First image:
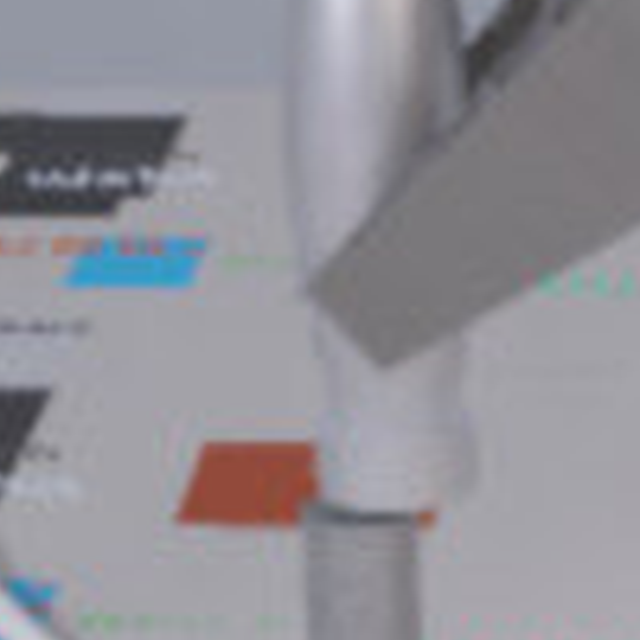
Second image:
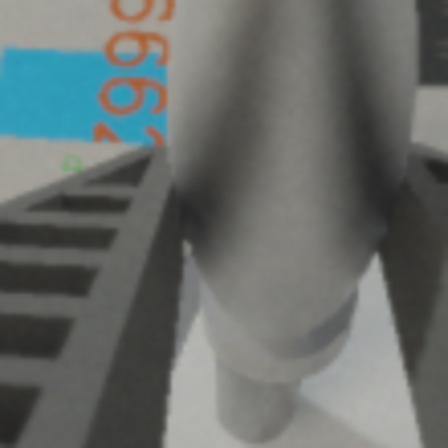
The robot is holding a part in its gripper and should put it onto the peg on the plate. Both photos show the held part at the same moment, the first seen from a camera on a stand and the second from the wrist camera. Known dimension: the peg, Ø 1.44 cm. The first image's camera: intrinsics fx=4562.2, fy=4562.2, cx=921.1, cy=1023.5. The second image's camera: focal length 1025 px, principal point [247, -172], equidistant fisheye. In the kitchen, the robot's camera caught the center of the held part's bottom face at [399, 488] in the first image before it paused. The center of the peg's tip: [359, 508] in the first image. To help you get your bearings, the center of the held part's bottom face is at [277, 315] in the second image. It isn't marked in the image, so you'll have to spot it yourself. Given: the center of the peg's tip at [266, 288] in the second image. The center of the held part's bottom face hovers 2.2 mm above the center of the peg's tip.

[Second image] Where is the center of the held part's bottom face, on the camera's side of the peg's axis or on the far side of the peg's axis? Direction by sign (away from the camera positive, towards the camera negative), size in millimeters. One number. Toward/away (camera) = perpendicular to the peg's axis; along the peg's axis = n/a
-5
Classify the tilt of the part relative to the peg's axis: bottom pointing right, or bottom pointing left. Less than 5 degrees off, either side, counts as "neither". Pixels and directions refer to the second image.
neither
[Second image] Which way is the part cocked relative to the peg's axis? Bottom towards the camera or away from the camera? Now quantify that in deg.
towards, 1 degree
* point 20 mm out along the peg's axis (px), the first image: [354, 352]
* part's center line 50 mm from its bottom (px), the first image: [376, 90]
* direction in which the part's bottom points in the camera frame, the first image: [0.01, 0.91, 0.43]
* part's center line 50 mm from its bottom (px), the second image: [290, 107]
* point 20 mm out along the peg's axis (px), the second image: [272, 225]
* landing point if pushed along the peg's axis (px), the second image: [276, 320]
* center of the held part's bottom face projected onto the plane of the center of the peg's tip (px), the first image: [399, 505]
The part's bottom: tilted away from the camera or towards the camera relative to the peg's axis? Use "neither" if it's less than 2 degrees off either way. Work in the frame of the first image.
neither
